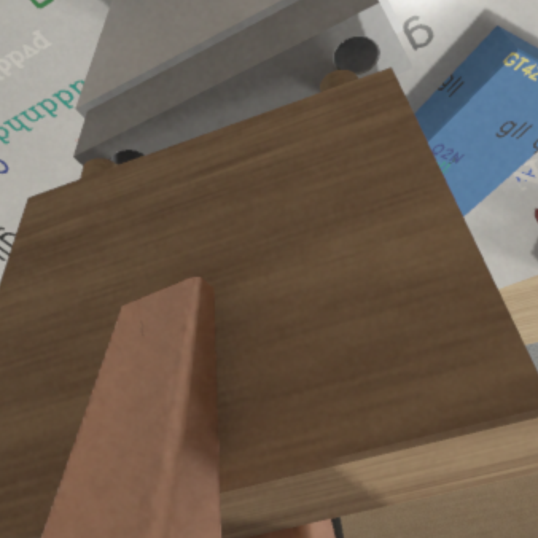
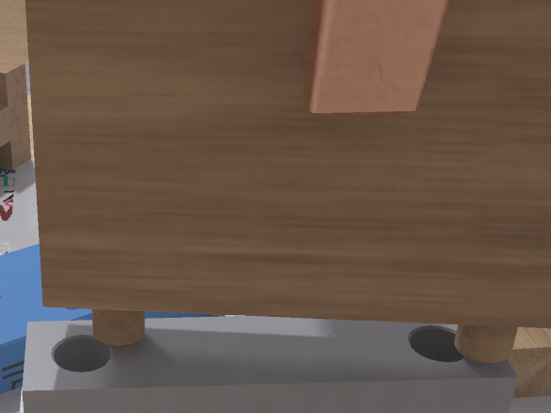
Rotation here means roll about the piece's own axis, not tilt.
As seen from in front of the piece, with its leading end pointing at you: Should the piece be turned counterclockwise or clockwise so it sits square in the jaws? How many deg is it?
clockwise, 7°
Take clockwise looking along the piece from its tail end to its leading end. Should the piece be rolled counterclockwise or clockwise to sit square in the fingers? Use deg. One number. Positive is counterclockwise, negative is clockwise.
7
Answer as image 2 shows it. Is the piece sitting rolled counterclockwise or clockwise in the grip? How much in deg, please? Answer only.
clockwise, 7°
